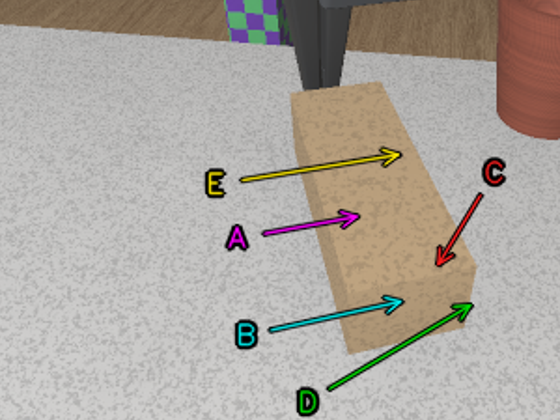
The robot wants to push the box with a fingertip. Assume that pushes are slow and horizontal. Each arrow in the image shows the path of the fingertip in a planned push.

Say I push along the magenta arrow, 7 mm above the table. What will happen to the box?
It slides along with almost no turn.
